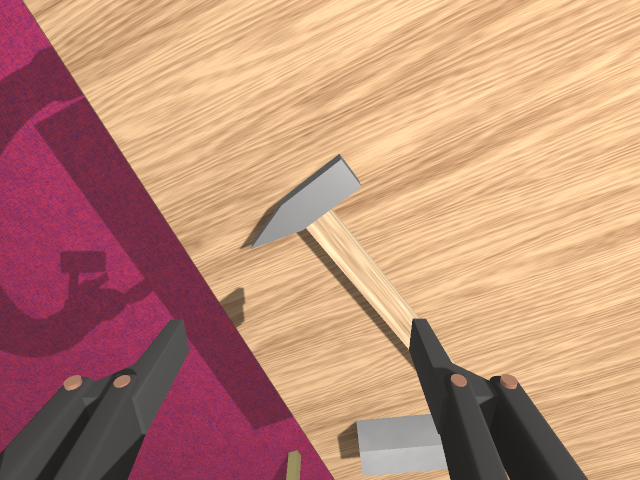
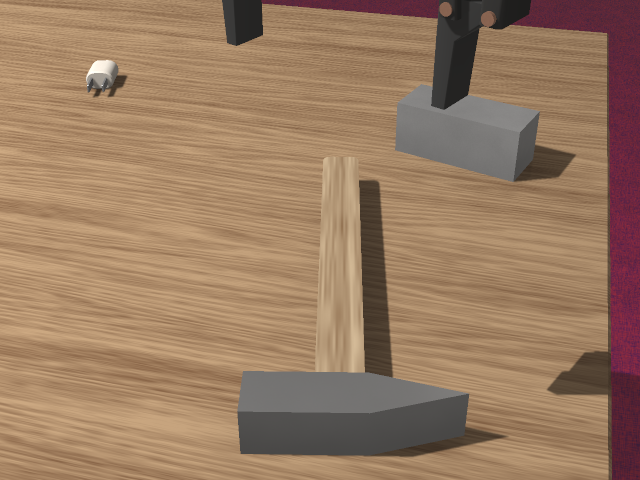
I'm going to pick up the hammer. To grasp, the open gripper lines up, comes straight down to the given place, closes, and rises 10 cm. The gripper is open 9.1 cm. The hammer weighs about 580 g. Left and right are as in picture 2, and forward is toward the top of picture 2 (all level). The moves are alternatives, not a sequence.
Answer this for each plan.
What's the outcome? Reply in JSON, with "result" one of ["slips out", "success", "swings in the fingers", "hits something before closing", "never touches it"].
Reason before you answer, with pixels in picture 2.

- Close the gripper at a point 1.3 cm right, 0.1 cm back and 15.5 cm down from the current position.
Open fingertips: (290, 339) and (446, 421)
Their height above the table: 3.3 cm
Way in: clear.
Between the pads: nothing. They close 0.5 cm short of it.
Answer: {"result": "never touches it"}

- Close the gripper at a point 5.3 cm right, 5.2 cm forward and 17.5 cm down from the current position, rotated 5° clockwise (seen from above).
Open fingertips: (370, 303) and (506, 378)
Their height above the table: 1.2 cm
Way in: a finger hits the hammer at (362, 288).
Answer: {"result": "hits something before closing"}
